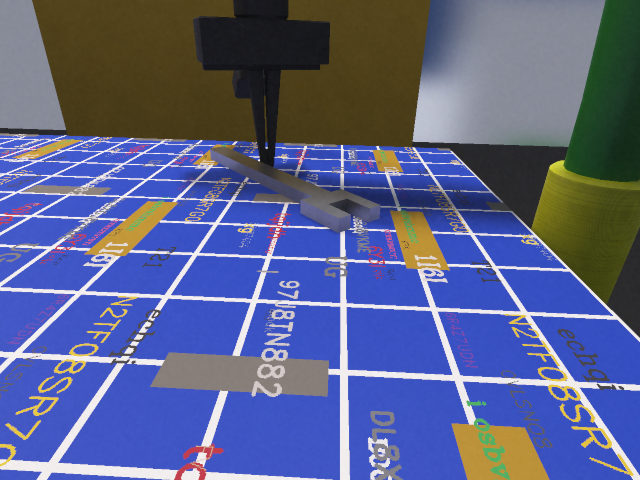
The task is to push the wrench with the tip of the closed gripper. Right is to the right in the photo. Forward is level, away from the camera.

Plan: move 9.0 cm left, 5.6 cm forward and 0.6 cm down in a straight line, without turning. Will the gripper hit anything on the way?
Yes.
